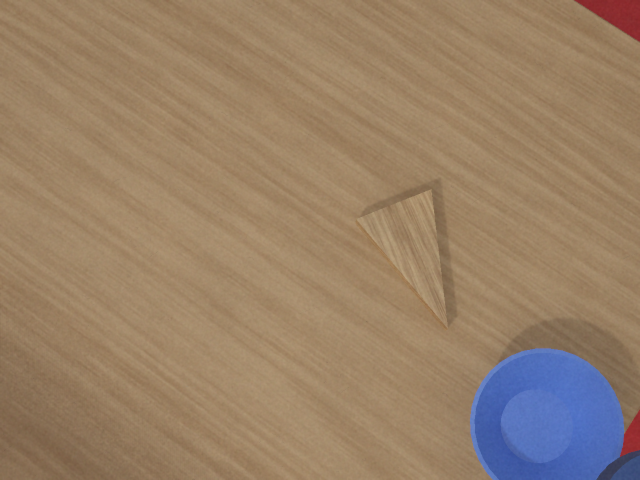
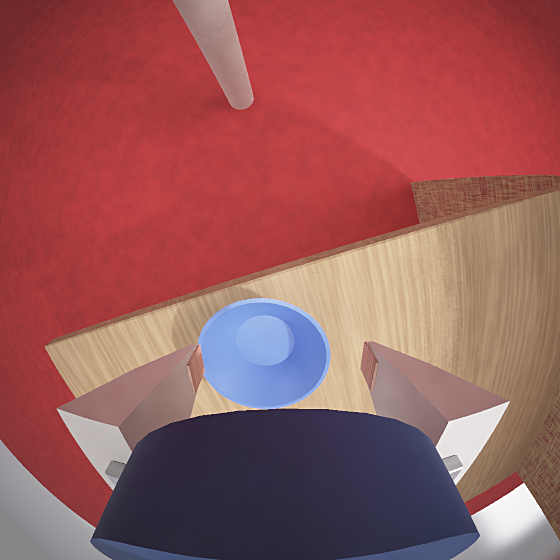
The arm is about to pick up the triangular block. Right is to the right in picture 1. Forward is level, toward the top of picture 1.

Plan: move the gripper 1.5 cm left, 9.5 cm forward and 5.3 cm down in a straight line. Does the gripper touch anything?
No
